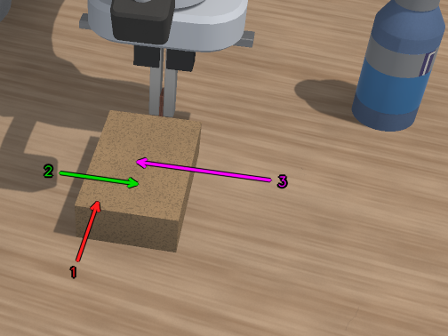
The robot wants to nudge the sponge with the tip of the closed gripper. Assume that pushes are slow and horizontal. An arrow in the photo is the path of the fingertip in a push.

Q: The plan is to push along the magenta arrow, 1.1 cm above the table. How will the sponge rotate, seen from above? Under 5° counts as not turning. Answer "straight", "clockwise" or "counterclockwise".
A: counterclockwise

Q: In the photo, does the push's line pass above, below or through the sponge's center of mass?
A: Above it

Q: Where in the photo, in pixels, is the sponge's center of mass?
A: [141, 177]

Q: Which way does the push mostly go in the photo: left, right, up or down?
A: left

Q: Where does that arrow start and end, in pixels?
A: From [269, 180] to [138, 162]
